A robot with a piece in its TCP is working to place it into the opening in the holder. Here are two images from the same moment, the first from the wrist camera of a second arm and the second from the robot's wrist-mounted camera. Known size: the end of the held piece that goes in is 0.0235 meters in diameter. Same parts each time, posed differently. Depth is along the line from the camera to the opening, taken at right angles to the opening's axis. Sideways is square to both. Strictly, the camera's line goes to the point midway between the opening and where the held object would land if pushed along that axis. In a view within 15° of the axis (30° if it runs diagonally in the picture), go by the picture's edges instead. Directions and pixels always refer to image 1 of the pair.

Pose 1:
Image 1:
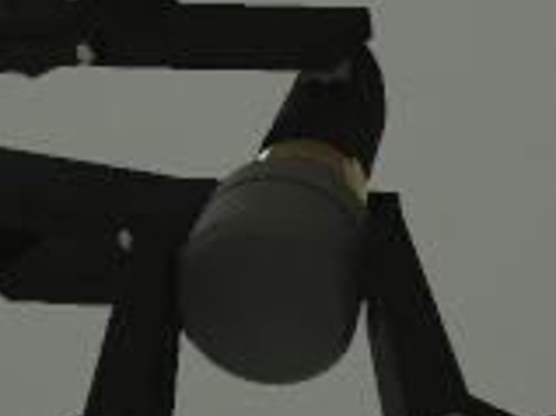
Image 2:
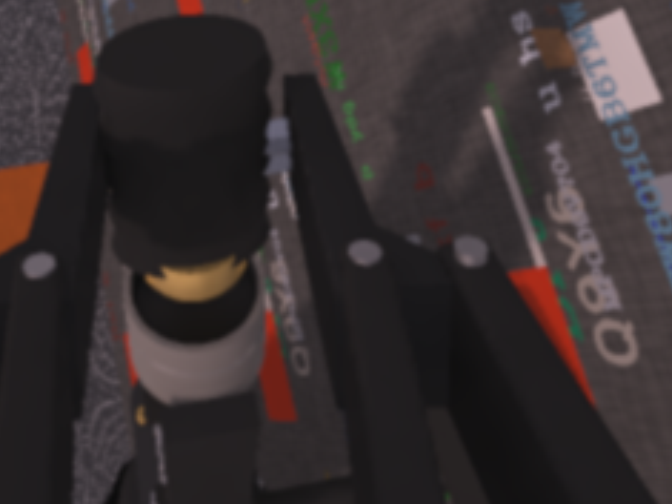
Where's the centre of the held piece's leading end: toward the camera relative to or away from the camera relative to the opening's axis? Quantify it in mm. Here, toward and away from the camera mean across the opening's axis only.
0 mm
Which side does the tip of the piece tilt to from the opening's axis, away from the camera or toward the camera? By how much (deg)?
0.0°
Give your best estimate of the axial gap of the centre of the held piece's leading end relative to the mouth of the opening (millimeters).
10 mm

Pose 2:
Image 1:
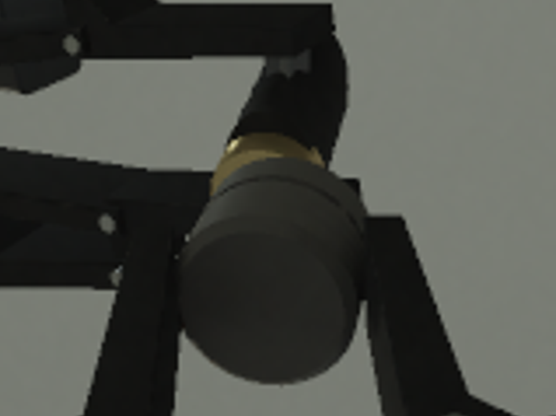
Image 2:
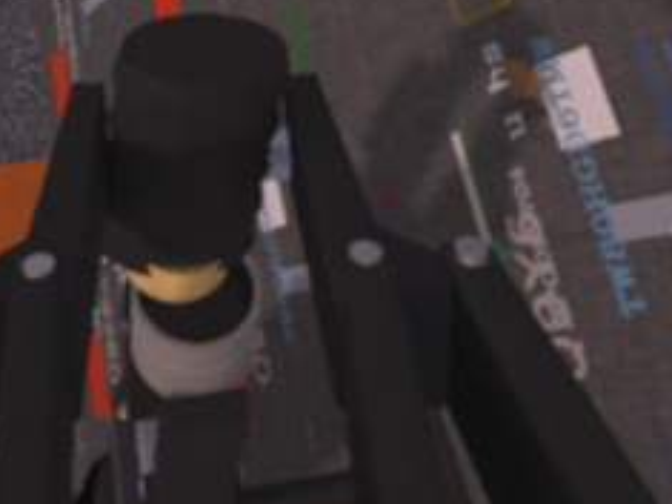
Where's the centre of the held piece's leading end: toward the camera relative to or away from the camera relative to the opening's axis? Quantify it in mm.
Away, 12 mm
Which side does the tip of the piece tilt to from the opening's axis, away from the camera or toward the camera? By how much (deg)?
Away, 4.5°
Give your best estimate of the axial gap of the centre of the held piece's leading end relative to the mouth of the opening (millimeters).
29 mm

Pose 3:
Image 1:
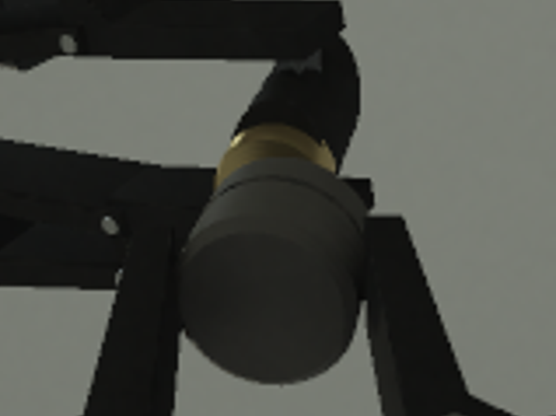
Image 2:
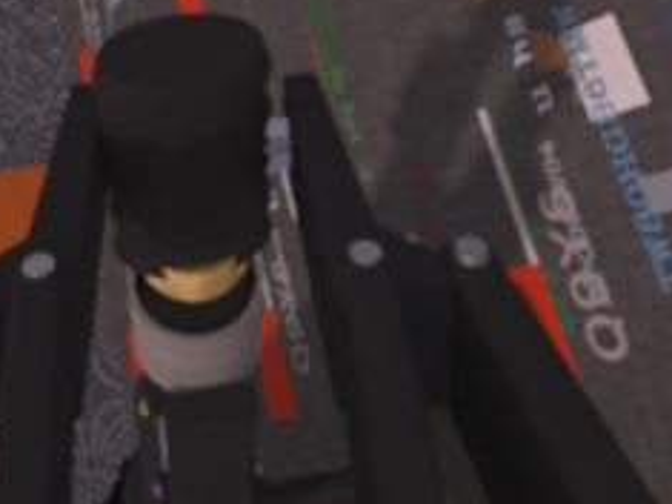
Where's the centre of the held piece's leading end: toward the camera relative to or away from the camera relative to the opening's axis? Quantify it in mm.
Away, 4 mm
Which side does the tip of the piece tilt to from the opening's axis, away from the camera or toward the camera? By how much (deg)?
Toward, 0.2°
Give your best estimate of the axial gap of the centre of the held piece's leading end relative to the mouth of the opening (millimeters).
19 mm

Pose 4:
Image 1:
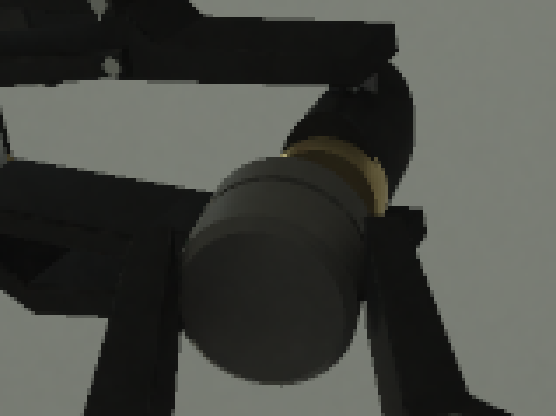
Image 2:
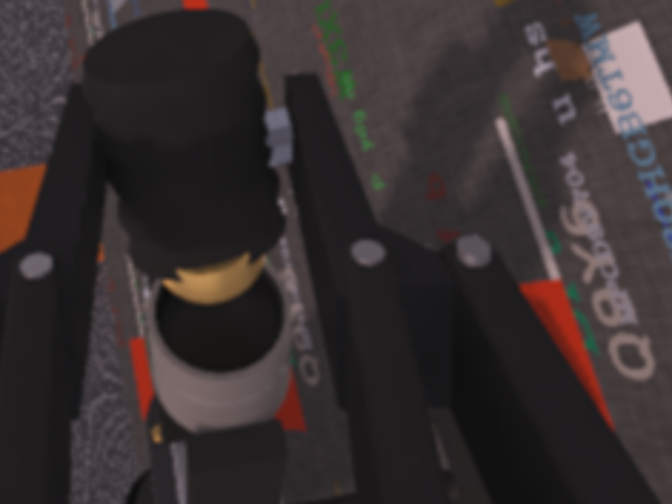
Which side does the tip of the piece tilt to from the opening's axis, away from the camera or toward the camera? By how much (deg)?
Toward, 4.7°
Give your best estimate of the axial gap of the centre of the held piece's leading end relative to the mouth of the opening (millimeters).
14 mm
